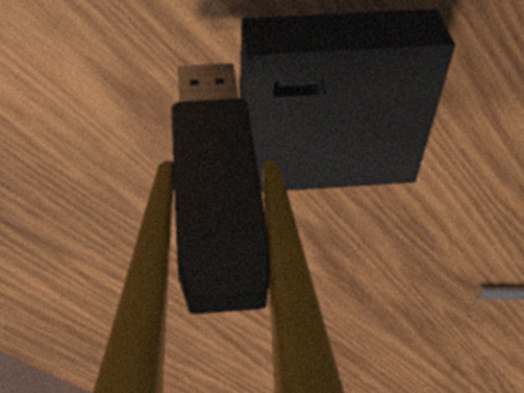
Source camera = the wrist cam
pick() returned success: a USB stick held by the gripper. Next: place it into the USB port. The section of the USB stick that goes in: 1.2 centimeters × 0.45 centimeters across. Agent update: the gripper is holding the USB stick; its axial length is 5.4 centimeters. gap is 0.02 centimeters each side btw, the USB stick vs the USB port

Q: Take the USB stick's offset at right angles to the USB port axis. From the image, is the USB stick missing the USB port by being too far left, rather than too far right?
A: Yes
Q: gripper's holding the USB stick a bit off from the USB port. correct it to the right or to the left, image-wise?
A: to the right
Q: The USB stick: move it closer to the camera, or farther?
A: Farther
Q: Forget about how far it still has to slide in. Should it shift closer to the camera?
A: No
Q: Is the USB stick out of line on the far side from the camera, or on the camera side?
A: On the camera side, 11 mm.
